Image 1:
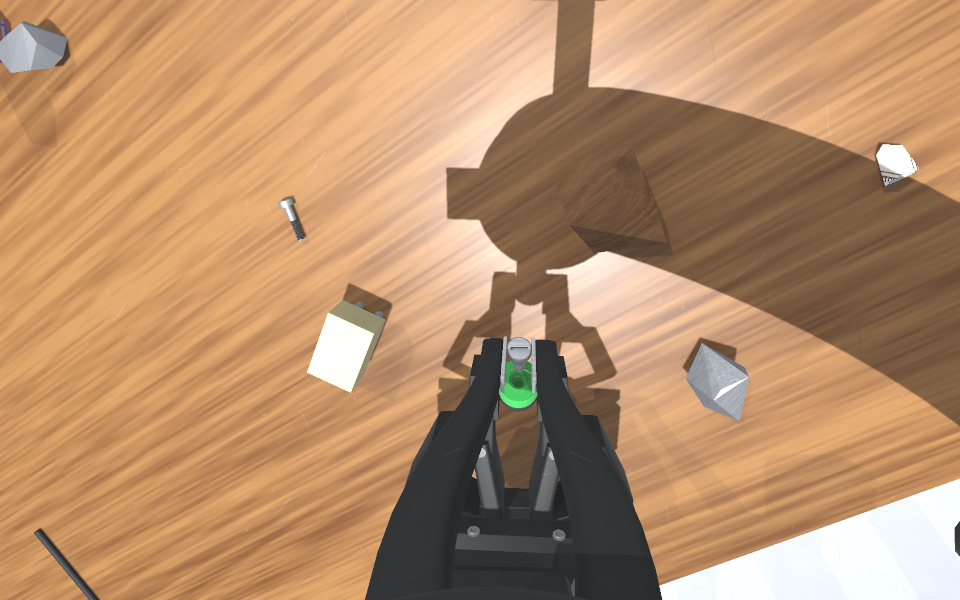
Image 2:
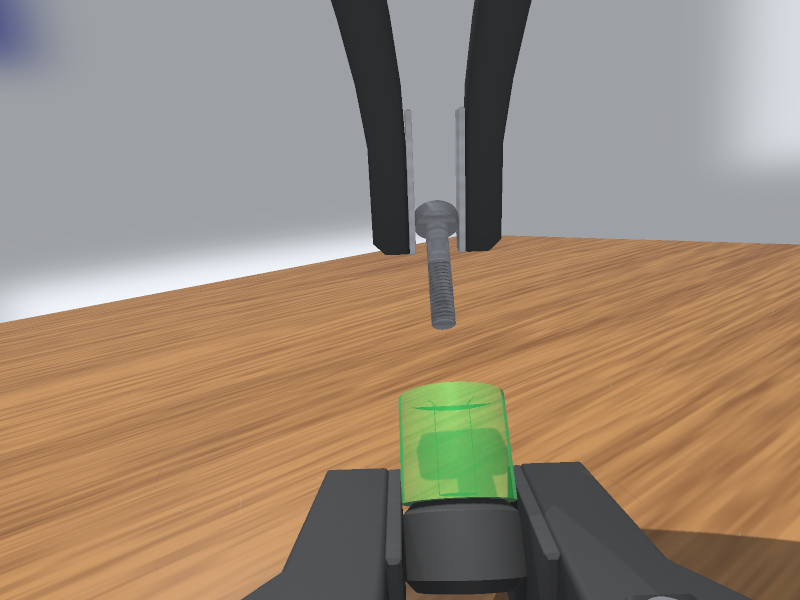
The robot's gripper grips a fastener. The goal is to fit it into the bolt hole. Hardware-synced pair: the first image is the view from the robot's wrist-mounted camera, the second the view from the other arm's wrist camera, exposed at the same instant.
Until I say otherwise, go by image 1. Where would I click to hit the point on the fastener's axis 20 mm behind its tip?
[519, 350]
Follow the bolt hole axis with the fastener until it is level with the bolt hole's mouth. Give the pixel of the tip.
[518, 374]
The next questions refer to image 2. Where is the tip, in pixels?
[443, 325]
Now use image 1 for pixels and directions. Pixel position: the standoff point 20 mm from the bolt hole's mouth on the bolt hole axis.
[518, 366]
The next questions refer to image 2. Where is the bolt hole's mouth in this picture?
[450, 397]
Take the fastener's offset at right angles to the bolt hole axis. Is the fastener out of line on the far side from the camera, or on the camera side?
On the far side from the camera, 2 mm.
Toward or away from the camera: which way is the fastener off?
Away from the camera
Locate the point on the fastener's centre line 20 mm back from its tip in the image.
[435, 221]
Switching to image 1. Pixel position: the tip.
[518, 366]
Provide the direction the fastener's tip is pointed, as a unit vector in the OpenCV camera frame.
[0.06, 0.35, 0.93]
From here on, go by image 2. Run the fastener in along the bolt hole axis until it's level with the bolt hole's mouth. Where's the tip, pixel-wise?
[449, 401]
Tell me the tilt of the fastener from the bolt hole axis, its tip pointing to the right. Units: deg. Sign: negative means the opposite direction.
0.0
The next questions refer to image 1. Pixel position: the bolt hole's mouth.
[518, 379]
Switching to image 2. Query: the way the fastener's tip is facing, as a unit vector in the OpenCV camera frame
[0.03, 0.89, -0.45]
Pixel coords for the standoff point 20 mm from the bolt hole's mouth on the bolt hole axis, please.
[441, 276]
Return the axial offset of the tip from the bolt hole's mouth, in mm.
12 mm
